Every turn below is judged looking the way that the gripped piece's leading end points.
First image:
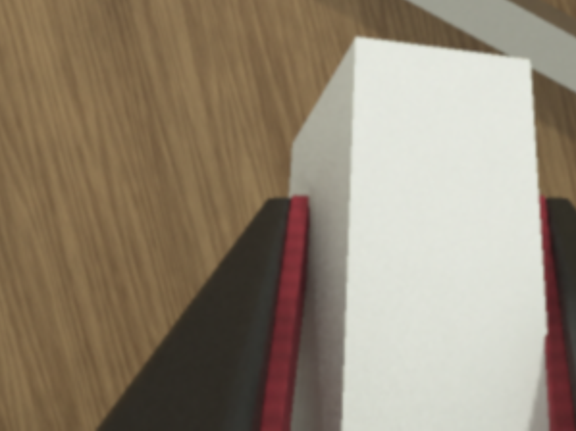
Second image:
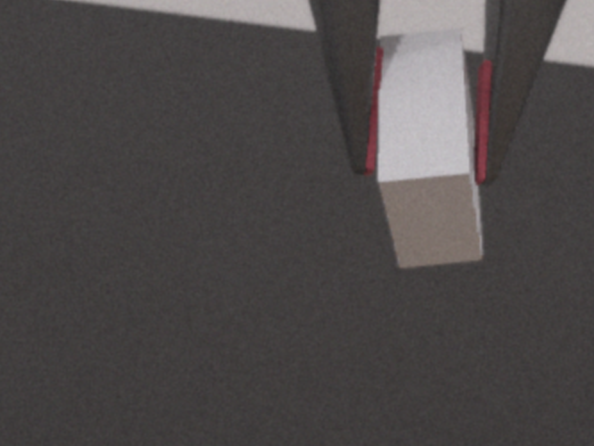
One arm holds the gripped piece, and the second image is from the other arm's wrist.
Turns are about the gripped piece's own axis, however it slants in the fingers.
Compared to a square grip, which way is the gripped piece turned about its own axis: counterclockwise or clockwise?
Clockwise
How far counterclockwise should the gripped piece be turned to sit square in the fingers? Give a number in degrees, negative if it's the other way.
17
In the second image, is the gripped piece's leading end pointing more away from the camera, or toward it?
Toward
